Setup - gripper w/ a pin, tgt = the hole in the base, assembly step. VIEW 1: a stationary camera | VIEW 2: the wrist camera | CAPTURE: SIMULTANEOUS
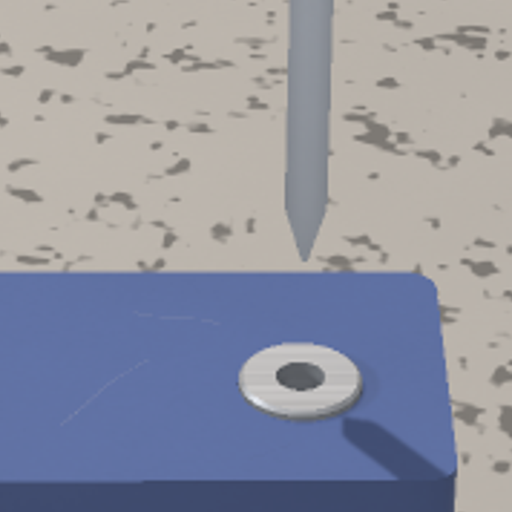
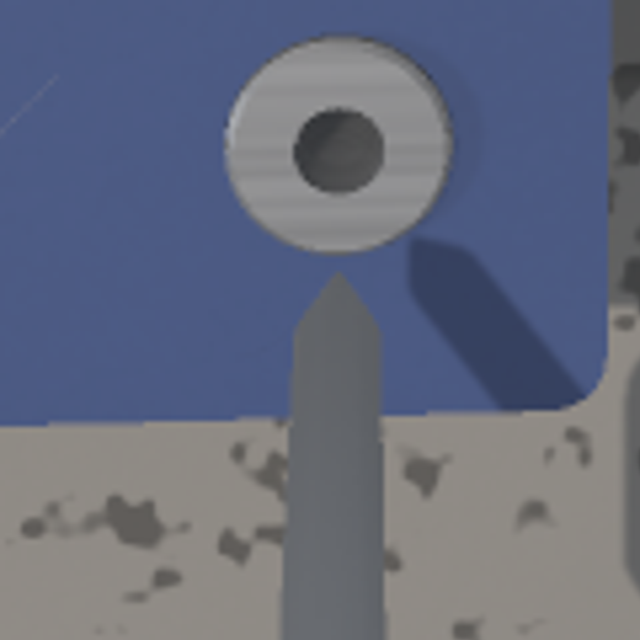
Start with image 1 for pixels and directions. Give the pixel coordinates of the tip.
(304, 260)
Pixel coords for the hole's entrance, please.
(300, 376)
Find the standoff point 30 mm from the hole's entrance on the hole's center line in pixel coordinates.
(310, 110)
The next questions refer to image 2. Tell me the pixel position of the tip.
(338, 278)
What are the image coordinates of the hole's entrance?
(339, 151)
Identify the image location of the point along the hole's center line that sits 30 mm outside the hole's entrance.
(339, 462)
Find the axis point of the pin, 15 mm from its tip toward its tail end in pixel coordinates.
(335, 448)
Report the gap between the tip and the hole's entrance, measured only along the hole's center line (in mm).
14
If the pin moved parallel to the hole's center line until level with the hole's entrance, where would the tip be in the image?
(338, 155)
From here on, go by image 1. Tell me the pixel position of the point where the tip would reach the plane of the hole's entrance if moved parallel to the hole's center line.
(300, 377)
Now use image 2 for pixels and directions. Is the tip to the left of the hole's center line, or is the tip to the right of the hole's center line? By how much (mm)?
0 mm
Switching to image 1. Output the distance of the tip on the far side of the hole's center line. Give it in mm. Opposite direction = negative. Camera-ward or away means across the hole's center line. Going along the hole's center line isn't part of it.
0
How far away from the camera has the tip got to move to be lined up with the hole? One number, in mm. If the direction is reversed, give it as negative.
0
